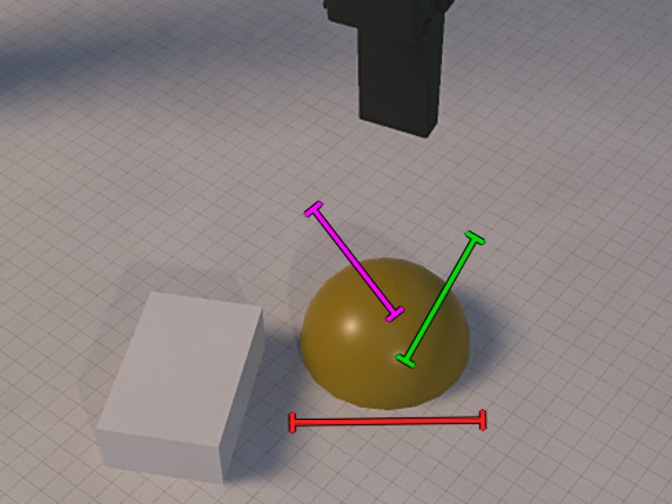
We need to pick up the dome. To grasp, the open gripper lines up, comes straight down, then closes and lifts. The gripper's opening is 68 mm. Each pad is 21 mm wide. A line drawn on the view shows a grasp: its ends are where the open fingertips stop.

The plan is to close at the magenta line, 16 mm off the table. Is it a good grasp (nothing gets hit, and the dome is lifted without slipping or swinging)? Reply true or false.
false
